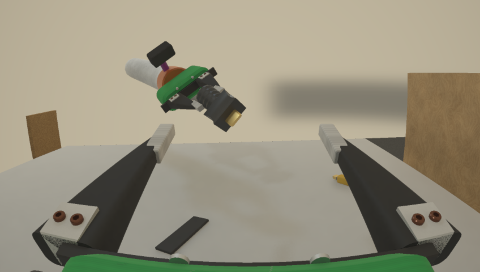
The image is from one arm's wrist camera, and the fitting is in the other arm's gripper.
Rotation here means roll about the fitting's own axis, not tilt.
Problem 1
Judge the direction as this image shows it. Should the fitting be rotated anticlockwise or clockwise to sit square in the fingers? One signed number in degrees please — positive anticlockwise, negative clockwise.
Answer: -19
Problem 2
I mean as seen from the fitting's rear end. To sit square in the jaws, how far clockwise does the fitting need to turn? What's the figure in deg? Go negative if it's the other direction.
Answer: -19
